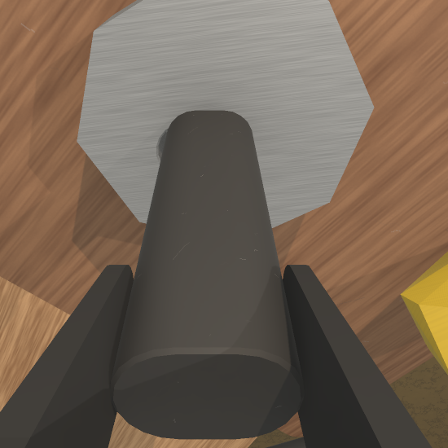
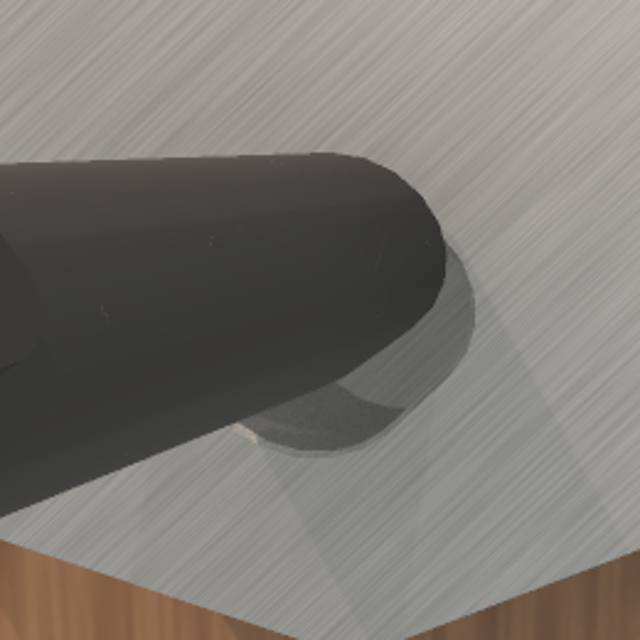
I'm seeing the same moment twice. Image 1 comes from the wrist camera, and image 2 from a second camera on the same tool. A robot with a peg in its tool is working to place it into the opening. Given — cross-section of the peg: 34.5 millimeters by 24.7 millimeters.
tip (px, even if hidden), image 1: [209, 138]
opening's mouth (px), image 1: [201, 151]
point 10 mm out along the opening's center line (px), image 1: [200, 162]
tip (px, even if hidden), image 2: [312, 274]
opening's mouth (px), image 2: [334, 330]
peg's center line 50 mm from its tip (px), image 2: [54, 331]
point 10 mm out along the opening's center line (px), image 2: [297, 342]
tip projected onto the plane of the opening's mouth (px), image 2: [319, 272]
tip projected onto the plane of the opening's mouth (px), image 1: [209, 136]
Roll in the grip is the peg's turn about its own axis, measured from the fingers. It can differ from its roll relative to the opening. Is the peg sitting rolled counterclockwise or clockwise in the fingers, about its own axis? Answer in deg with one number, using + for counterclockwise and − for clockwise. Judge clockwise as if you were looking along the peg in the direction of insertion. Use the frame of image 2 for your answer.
0
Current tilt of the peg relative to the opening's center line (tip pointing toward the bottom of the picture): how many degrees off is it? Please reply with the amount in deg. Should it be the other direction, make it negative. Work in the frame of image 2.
0
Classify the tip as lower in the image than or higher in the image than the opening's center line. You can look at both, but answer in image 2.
higher
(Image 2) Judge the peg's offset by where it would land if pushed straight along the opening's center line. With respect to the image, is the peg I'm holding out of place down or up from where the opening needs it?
up
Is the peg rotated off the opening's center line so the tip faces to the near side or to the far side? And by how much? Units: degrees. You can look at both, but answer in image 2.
0°
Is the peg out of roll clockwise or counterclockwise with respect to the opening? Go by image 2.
clockwise
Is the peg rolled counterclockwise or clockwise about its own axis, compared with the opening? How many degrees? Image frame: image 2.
clockwise, 7°
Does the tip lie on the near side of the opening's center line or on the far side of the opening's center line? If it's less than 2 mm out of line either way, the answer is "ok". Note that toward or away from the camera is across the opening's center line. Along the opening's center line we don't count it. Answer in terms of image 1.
near side
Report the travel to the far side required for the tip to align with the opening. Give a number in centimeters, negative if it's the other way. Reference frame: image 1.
0.68
